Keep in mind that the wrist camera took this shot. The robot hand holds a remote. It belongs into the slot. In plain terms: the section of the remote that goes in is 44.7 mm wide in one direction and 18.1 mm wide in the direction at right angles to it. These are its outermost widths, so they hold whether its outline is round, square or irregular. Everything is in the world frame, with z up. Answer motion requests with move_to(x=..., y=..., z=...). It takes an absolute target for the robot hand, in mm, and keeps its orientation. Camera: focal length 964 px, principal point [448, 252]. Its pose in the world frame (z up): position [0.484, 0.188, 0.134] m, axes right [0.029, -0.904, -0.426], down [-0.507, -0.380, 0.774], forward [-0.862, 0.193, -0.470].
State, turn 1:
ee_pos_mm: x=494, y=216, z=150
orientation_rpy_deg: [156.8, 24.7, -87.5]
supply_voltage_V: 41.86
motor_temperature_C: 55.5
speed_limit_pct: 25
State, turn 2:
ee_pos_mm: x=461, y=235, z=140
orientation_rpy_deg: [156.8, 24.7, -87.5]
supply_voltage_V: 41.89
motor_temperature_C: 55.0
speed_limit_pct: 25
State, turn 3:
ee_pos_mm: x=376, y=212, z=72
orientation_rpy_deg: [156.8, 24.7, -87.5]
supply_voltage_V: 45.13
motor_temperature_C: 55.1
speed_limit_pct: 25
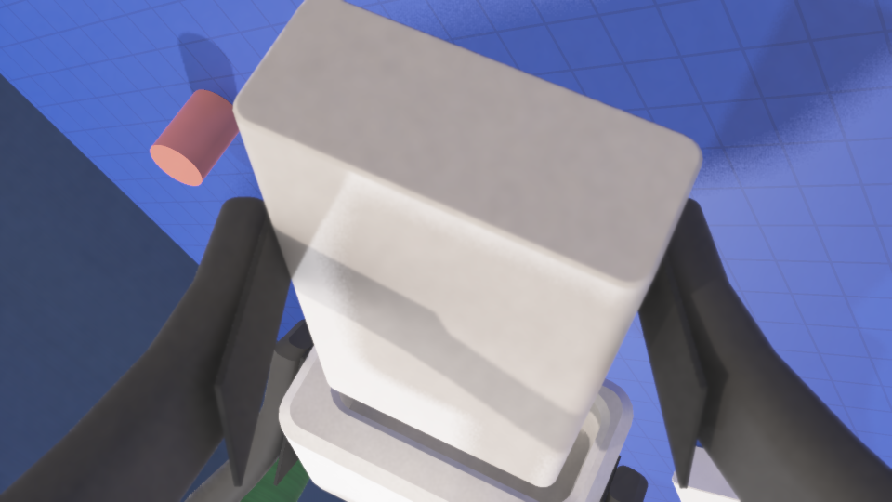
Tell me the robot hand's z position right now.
72

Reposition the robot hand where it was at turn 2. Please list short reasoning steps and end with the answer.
Now at x=376, y=212, z=72
Move by x=85, y=23, z=68
x: 376 + 85 = 461
y: 212 + 23 = 235
z: 72 + 68 = 140
=> move_to(x=461, y=235, z=140)
